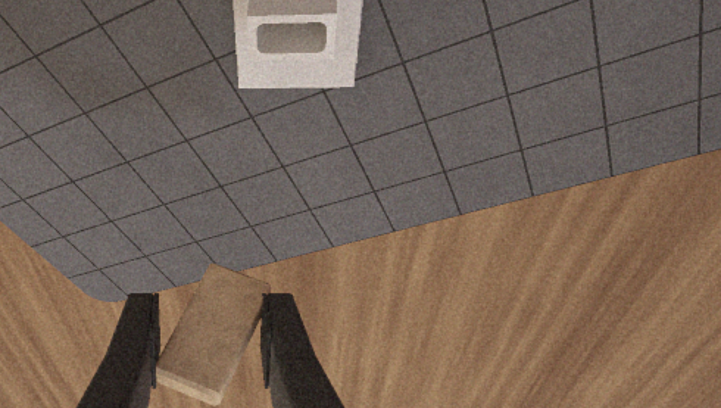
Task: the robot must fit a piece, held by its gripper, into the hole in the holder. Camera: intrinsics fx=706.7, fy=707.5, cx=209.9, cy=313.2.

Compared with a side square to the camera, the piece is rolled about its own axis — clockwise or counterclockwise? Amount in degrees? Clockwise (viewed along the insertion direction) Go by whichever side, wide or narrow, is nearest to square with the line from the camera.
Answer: counterclockwise, 13 degrees
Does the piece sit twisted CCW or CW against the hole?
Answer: It sits twisted 5° CW.
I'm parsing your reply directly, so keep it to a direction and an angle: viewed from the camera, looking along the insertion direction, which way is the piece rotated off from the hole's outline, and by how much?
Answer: clockwise 5°
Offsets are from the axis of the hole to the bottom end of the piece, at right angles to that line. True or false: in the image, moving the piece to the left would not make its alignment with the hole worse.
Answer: False
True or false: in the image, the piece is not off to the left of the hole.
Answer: False
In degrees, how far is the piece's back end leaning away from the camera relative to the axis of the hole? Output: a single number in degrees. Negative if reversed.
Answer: 2
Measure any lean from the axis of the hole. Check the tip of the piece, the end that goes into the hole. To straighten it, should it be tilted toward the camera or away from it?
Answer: Away from it
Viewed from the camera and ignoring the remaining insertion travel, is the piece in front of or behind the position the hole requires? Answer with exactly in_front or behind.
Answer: behind
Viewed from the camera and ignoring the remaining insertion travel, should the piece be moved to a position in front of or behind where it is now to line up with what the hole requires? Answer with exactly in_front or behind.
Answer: in_front
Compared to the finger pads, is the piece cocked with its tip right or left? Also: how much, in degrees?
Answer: right, 24 degrees
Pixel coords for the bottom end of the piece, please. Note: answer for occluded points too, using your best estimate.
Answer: (241, 278)
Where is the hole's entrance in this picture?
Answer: (291, 38)
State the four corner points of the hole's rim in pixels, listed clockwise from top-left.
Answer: (255, 23), (327, 21), (325, 52), (257, 54)
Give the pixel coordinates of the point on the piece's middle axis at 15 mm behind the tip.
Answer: (212, 335)
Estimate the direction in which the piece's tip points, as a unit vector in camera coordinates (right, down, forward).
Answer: [0.41, -0.79, 0.45]
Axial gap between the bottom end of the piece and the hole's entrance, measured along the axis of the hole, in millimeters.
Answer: 55.2 mm
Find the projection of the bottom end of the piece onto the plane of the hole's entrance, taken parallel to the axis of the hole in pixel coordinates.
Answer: (254, 103)
